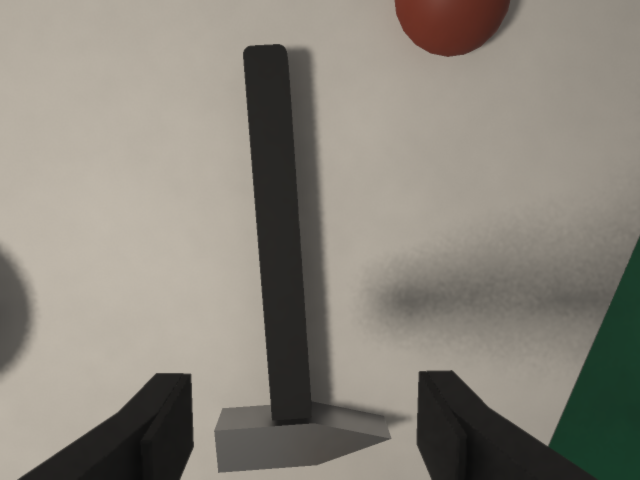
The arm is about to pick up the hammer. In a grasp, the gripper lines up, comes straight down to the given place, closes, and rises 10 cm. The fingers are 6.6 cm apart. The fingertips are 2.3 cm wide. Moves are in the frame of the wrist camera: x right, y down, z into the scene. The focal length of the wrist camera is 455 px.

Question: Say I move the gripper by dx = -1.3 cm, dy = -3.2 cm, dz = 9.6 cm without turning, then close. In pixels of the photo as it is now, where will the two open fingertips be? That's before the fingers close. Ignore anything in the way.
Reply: (219, 275) and (350, 275)

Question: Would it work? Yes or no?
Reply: Yes
